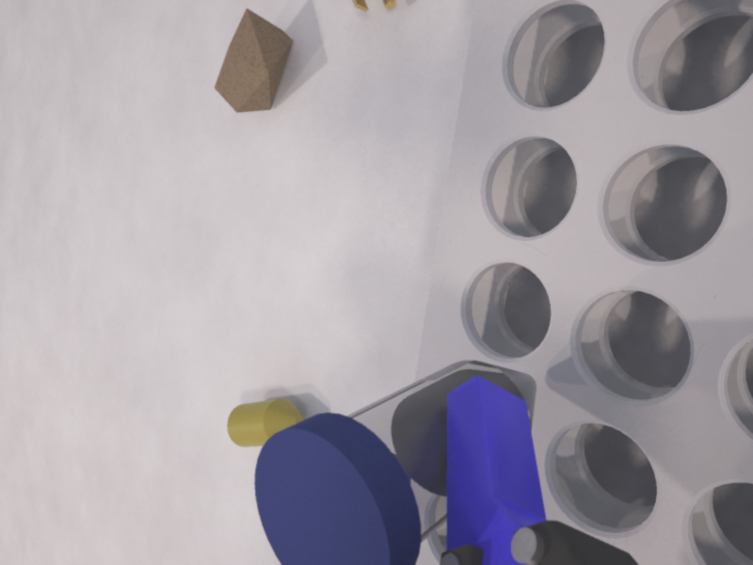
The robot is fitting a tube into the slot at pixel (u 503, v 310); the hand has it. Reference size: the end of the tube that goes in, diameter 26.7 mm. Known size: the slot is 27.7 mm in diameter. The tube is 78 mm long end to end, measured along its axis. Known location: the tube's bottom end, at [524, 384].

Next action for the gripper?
Tilt the tube's back end 8 deg up in the image, pivoting on its tip. Move the tube 20.9 mm up in the image and 4.8 mm away from the camera. Then guide it straight in.
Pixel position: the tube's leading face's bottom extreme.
[528, 397]
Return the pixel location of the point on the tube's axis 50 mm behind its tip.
[412, 457]
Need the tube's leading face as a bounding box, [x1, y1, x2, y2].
[513, 372, 536, 397]
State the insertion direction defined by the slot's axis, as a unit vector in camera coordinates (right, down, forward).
[0.68, -0.03, 0.74]
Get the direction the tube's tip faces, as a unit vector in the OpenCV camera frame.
[0.64, -0.17, 0.75]
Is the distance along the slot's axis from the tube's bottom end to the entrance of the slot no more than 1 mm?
no
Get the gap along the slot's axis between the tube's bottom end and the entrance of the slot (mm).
6.6 mm
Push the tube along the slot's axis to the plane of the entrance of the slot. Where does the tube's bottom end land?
[536, 381]
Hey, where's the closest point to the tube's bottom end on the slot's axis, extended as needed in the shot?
[491, 312]
